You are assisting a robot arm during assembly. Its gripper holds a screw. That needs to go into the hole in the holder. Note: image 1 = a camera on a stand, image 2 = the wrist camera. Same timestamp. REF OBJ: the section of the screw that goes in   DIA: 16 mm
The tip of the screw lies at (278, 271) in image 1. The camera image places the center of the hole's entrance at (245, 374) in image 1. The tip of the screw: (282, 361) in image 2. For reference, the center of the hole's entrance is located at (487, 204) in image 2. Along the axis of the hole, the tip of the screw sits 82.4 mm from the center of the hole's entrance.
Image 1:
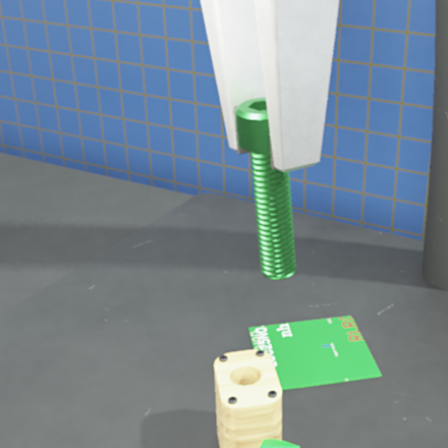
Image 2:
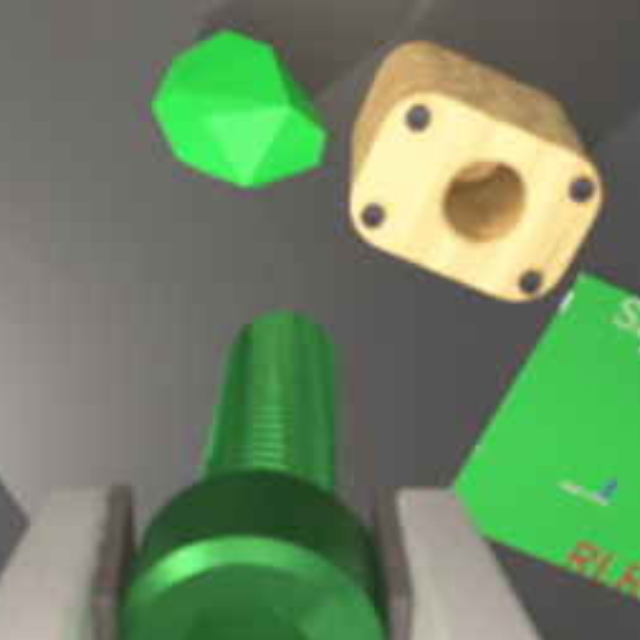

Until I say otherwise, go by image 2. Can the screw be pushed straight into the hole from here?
Not yet. Swing the screw's back end 4° away from the camera, pivoting on its tip. Shift the screw 35.8 mm right and 7.3 mm away from the camera. Then guide it straight in.
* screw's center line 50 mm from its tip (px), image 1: (270, 170)
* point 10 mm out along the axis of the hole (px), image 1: (245, 359)
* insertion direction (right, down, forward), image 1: [-0.03, 0.91, 0.41]
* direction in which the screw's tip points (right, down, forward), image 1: [0.04, 0.89, 0.45]
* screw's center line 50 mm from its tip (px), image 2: (264, 521)
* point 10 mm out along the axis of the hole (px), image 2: (491, 220)
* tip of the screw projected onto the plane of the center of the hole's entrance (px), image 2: (304, 188)
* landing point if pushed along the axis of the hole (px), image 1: (278, 414)

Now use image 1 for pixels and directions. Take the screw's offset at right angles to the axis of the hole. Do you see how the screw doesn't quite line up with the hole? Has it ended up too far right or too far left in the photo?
It's ended up too far right.

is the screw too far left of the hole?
no

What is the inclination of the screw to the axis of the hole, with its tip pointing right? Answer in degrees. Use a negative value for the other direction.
4
